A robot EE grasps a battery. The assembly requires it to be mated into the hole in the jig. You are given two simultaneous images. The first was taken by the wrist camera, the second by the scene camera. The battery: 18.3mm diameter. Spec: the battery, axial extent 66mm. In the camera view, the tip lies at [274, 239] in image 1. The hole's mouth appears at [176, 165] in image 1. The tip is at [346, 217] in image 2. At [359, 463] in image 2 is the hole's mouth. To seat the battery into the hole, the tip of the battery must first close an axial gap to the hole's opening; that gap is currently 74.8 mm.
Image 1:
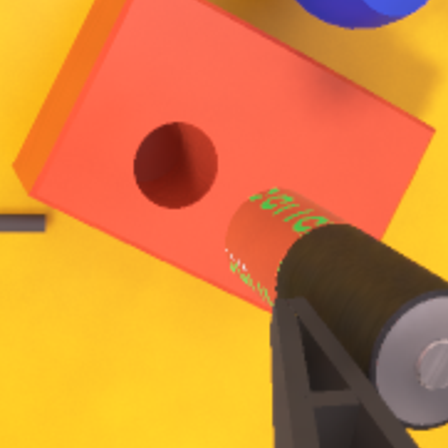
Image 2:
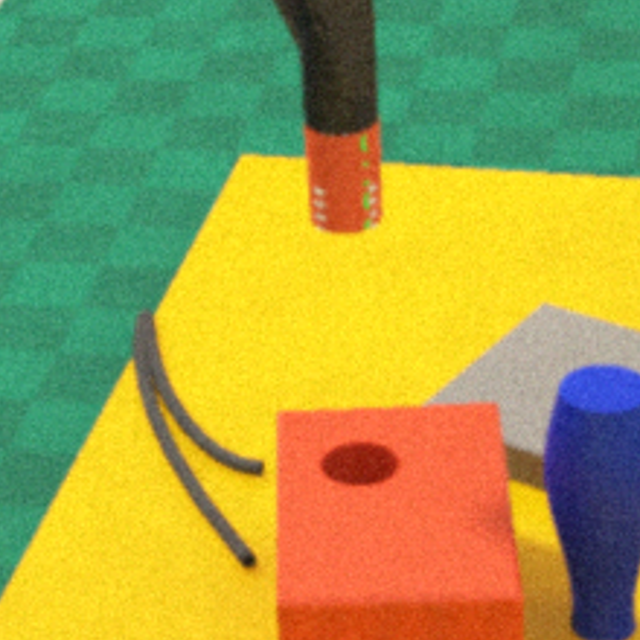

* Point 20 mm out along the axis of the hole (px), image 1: [197, 181]
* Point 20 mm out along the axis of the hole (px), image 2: [356, 400]
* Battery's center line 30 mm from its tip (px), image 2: [340, 111]
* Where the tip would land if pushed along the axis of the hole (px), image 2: [358, 464]
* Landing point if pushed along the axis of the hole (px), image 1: [176, 167]
